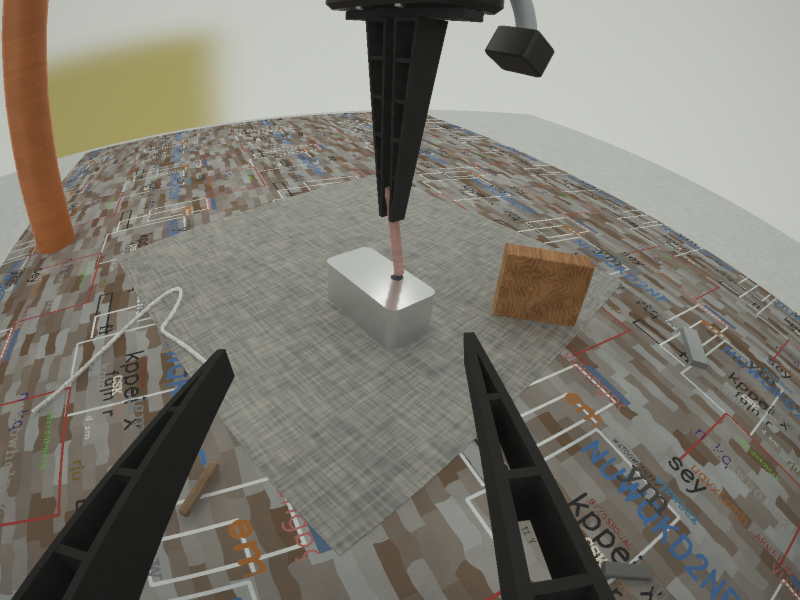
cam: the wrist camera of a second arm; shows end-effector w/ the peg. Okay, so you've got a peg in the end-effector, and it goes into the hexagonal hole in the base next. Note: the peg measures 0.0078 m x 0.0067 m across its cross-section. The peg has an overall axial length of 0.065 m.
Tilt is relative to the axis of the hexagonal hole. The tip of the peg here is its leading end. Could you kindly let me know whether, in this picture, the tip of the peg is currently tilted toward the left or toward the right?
The tip is tilted toward the right.
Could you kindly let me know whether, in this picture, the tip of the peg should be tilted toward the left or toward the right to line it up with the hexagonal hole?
The tip should be tilted toward the left.
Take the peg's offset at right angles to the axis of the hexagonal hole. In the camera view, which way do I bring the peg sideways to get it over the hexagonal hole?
To the left
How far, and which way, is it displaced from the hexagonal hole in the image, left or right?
1.2 mm right
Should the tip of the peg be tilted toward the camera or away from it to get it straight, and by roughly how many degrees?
Toward the camera, 6°
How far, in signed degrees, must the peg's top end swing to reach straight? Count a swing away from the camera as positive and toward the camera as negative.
+6°
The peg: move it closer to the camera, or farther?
Closer
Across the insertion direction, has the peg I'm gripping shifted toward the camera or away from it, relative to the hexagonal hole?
It has shifted away from the camera.
